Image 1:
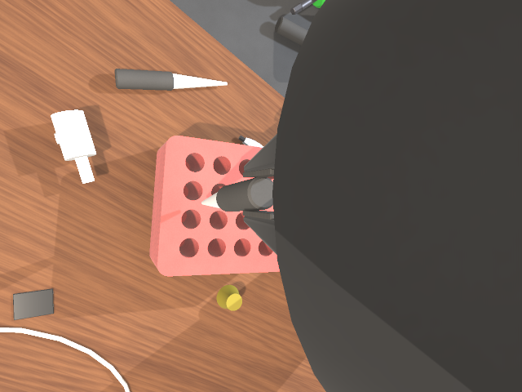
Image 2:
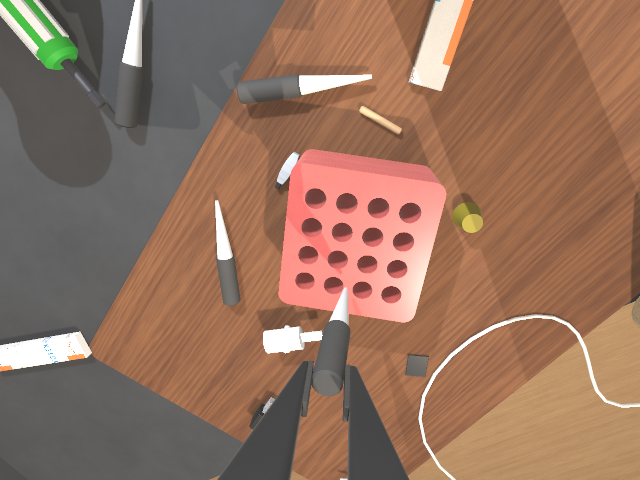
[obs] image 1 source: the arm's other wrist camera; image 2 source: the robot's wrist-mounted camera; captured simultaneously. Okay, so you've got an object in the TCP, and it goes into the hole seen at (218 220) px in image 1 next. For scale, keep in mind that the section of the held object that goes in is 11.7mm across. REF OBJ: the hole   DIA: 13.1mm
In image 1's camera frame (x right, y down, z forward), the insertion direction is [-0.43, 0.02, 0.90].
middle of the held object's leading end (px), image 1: (203, 202)
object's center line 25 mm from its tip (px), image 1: (215, 200)
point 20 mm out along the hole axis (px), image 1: (228, 222)
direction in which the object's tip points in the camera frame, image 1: [-0.46, 0.08, 0.89]
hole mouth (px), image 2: (367, 264)
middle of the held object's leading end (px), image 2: (345, 289)
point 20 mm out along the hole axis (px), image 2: (367, 279)
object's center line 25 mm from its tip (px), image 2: (341, 309)
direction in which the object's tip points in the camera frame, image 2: [0.15, -0.34, 0.93]
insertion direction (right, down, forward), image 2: [0.09, -0.38, 0.92]
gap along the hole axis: 10 mm
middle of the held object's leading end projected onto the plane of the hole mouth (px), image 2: (346, 281)
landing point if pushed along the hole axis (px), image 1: (199, 202)
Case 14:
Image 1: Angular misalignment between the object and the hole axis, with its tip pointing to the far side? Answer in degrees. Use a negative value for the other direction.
-1
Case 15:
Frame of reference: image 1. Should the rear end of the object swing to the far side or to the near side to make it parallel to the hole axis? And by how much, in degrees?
1° to the near side
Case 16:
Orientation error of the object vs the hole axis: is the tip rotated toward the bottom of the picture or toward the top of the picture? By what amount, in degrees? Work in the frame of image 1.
4° down
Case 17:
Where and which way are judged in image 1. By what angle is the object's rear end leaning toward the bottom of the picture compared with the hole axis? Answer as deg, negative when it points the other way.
-4
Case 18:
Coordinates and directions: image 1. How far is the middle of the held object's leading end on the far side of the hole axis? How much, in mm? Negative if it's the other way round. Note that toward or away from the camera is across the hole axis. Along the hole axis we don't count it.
-15
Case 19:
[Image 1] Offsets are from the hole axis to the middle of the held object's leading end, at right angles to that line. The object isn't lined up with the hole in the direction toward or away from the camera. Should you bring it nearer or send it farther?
Farther
